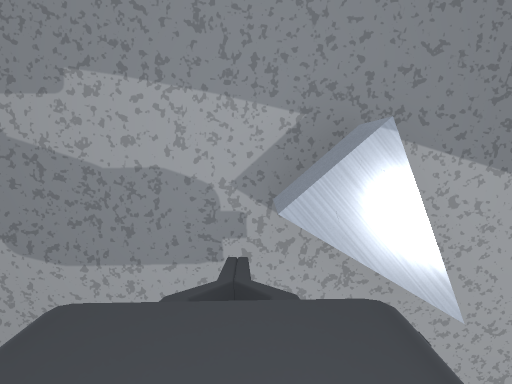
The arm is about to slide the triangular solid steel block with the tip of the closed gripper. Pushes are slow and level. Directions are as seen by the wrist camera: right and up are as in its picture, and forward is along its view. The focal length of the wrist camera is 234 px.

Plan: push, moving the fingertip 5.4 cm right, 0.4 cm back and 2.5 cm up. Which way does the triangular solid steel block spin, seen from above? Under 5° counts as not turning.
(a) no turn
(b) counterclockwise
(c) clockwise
c

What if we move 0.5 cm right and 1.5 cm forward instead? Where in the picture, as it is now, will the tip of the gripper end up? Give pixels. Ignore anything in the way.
[248, 263]

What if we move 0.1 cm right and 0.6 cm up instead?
[240, 261]
